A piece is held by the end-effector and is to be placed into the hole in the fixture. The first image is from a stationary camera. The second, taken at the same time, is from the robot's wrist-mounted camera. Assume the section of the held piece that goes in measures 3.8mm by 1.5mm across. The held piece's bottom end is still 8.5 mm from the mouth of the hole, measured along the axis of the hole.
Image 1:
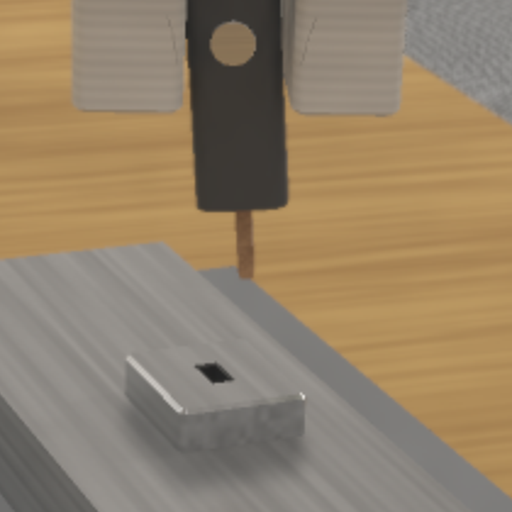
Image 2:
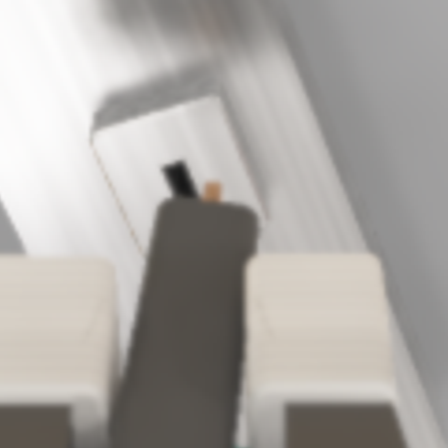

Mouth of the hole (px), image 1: (214, 372)
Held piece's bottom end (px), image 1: (246, 273)
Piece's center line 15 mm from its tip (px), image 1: (239, 124)
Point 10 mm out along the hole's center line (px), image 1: (218, 274)
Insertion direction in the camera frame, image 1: [-0.03, 0.96, 0.28]
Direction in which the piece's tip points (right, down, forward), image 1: [0.05, 0.96, 0.29]
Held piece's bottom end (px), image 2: (213, 195)
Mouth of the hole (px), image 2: (180, 183)
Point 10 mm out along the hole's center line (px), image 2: (178, 245)
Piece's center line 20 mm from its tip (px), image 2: (191, 339)
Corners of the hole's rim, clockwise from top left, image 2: (162, 167), (182, 161), (199, 198), (178, 204)
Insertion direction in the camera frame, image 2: [0.02, -0.44, 0.90]
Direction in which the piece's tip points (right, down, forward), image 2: [0.10, -0.44, 0.89]
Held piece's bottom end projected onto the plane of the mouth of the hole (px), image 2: (213, 143)
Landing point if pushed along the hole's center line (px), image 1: (243, 356)
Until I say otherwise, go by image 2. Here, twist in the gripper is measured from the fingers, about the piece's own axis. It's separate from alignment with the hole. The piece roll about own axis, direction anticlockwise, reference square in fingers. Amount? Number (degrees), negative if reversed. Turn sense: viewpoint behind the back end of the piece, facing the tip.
-5
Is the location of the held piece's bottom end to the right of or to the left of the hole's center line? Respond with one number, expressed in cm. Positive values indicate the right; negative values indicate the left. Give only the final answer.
0.29
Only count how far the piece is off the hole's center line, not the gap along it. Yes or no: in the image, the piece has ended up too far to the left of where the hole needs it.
No
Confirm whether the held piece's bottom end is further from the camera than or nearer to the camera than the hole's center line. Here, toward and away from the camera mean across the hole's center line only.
Nearer
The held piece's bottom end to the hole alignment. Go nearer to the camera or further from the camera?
Further
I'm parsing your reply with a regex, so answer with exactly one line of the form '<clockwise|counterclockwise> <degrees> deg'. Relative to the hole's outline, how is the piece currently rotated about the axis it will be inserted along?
clockwise 24 deg
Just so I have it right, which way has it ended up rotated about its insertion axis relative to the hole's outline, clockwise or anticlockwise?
Clockwise
